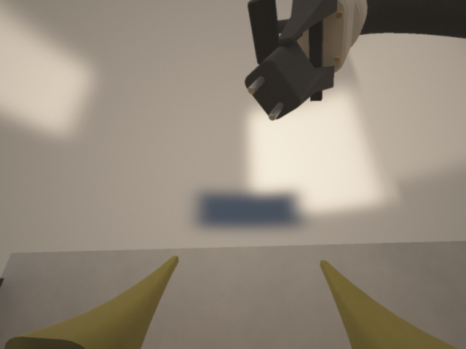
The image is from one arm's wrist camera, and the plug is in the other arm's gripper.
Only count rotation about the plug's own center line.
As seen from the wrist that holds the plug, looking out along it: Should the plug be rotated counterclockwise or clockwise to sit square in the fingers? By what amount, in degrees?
31° counterclockwise
